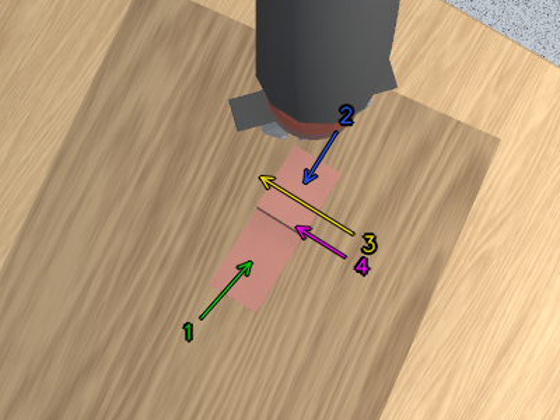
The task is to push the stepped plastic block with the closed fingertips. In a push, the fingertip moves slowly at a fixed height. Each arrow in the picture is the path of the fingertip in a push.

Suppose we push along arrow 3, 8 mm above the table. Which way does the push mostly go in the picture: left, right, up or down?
left

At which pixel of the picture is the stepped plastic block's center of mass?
[282, 218]

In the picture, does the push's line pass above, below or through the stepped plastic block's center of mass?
Above it

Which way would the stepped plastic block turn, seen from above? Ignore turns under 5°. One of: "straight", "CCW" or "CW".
CCW
